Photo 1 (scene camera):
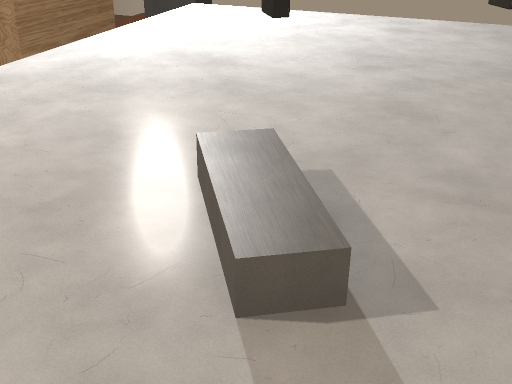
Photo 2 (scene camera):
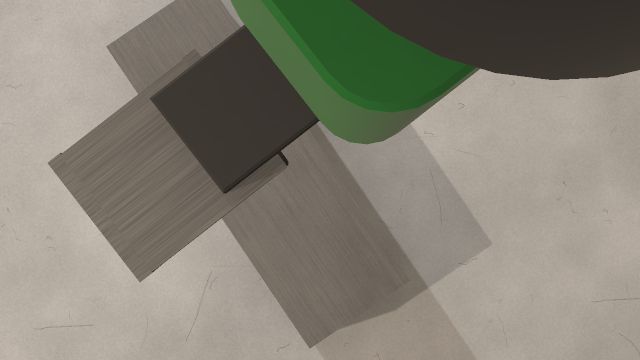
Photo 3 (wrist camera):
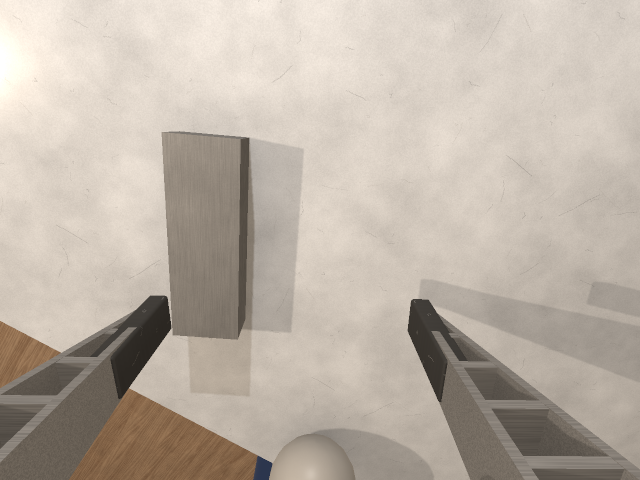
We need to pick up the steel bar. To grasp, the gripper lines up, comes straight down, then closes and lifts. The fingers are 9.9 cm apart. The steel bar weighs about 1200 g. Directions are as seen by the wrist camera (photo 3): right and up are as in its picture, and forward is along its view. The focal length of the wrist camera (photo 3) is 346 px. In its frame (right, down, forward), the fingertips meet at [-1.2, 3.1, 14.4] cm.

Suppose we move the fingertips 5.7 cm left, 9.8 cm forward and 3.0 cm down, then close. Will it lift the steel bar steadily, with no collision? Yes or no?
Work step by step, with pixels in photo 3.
Open fingertips: [148, 325] and [290, 327]
Their height above the table: 1.6 cm
Way in: clear.
The fingers overlap it by 1.0 cm from their tips.
Width at the pads: 4.2 cm
Once gripped, the pads press on it head-on.
Weight: about 1200 g
Center of mass: [209, 239], 6.3 cm horizontally from the middle of where it's gripped
That's more twist than the pads can resist.
Answer: No
